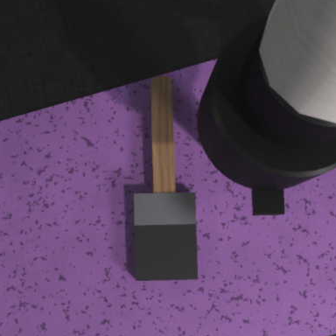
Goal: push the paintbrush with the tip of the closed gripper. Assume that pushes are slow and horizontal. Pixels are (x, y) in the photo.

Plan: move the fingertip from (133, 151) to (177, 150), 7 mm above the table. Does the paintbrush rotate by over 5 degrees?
Yes.
